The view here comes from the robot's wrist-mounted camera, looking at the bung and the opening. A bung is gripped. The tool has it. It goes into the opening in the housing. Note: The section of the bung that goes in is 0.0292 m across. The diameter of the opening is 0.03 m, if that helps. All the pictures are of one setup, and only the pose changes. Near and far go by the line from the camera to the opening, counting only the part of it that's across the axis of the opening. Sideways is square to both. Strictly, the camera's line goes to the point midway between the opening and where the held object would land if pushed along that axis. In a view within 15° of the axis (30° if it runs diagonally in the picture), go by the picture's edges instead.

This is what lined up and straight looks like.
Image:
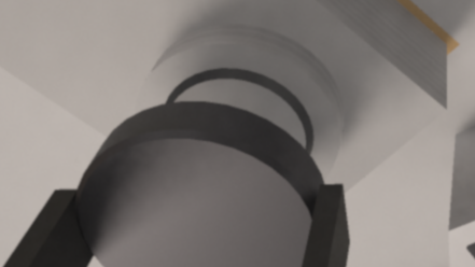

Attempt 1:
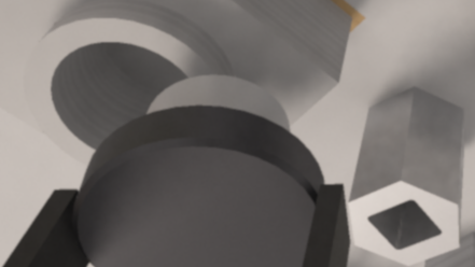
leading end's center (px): [218, 131]
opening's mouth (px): [128, 105]
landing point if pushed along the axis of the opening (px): [226, 112]

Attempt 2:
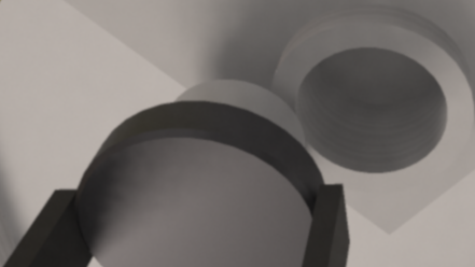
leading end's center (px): [235, 138]
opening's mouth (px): [371, 113]
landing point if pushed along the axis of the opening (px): [237, 132]

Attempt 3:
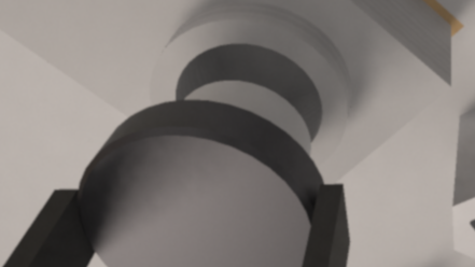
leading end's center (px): [242, 140]
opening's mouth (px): [249, 107]
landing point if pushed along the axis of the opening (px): [252, 115]
